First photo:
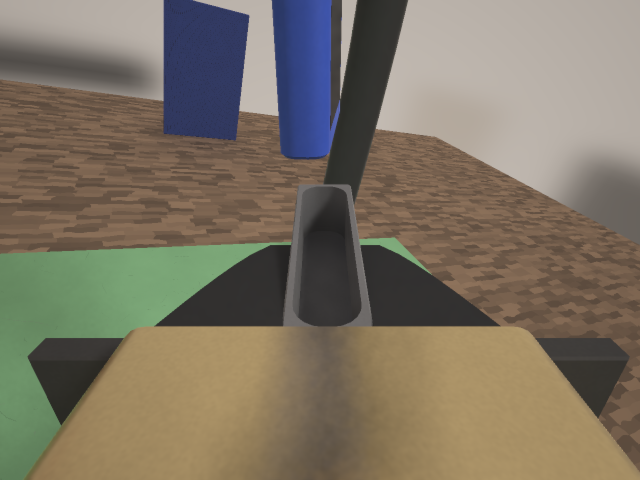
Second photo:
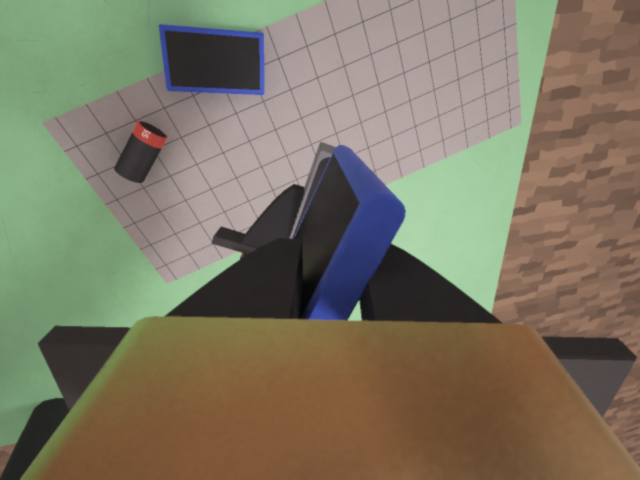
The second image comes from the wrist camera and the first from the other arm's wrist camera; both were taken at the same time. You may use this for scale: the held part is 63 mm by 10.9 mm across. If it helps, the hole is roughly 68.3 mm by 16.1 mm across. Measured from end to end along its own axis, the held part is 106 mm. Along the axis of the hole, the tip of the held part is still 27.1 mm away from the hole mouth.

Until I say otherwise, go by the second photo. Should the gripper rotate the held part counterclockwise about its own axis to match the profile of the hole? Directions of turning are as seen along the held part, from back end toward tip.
yes
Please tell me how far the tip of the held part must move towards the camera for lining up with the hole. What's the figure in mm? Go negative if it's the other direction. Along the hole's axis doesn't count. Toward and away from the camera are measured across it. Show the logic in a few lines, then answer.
The second photo: tip at (321, 200), hole at (316, 209)
The first photo: tip at (317, 129), hole at (325, 237)
Let g be the gap along the axis, d the offset away from the second photo's camera, and s the offset to the right in the second photo
s ≈ 3.0 mm
In the second photo it looks -4.6 mm out along the axis: 0.37 g + 0.93 d - 0.02 s = -4.6
In the first photo it looks 31.3 mm out along the axis: 0.83 g - 0.53 d + 0.2 s = 31.3
Solving: g = 27.0 mm, d = -15.6 mm
Answer: -15.6
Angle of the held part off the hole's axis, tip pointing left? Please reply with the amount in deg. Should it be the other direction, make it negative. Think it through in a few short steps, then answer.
Tip at (321, 200)
50 mm back along its center line: (325, 232)
If it were straight, that would be at (322, 242)
The difference has a component of 3.6 px right
At about 2.42 px/mm, that's 3.6 / 2.42 = 1.5 mm
Its back end leans asin(1.5 / 50) = 2° that way, so its tip points left
Answer: 2
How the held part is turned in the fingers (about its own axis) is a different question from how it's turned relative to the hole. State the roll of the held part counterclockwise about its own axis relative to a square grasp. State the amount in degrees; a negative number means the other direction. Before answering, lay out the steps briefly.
Across its tip, its midline runs from (313, 197) to (329, 204)
Square in the fingers, that would run from (312, 200) to (329, 200)
So it's rolled about 24° clockwise
Answer: -24
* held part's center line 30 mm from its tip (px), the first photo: (316, 5)
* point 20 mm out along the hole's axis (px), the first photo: (326, 175)
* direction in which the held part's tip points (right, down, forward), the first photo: [0.00, 0.88, 0.48]
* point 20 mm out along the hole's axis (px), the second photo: (316, 222)
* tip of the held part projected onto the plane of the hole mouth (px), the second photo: (320, 185)
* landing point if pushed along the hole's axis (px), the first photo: (317, 210)
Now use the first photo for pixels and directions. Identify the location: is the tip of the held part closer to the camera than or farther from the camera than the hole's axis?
farther
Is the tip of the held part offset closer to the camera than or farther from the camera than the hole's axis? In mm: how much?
farther, 15.8 mm
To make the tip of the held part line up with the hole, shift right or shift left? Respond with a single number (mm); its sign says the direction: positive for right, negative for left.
2.5
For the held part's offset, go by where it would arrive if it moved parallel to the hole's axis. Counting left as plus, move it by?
-2.5 mm
